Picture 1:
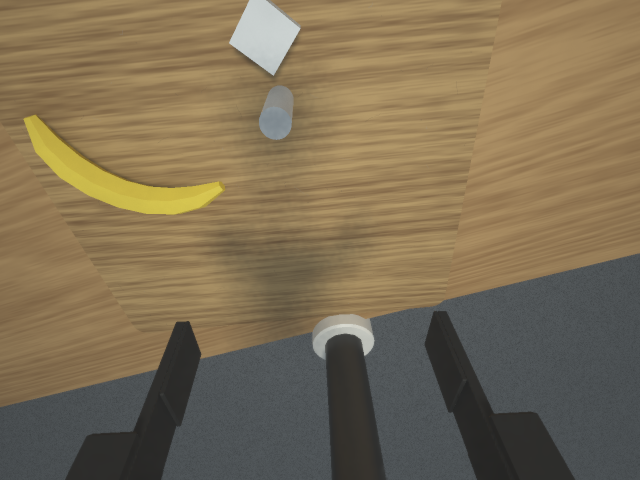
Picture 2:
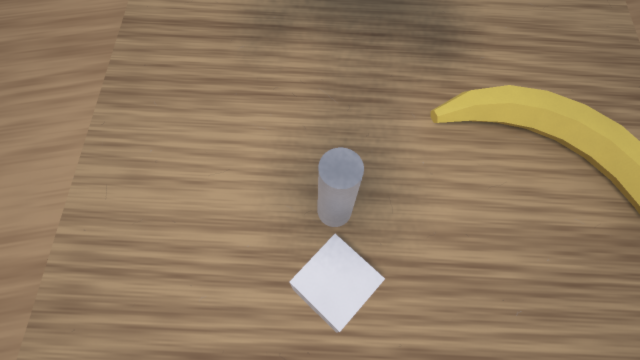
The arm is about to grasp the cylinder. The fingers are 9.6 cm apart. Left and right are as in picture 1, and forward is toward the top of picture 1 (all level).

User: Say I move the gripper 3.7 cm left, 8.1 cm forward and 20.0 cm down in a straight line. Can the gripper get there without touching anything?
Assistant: Yes
